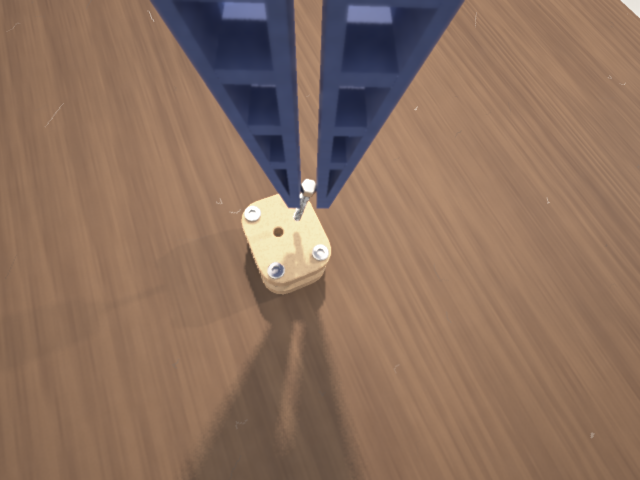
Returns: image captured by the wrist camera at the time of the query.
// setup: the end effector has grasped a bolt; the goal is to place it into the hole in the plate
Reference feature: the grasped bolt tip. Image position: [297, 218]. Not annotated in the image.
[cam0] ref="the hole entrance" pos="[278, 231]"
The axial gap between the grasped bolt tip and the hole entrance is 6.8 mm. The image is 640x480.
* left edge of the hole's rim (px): [272, 231]
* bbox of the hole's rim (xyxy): [272, 227, 283, 236]
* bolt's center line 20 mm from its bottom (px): [307, 192]
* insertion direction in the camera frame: [-0.10, 0.36, 0.93]
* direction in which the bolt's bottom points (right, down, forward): [-0.22, 0.35, 0.91]
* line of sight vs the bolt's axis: 26°
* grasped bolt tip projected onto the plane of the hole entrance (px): [296, 225]
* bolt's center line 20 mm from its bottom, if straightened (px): [299, 191]
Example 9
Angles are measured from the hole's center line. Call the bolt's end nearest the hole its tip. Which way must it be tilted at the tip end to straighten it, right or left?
right
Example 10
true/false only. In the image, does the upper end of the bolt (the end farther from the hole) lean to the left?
false
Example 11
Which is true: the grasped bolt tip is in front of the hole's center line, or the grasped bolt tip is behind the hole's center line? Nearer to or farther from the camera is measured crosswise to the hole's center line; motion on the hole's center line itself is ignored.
behind
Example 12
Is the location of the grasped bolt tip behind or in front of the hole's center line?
behind
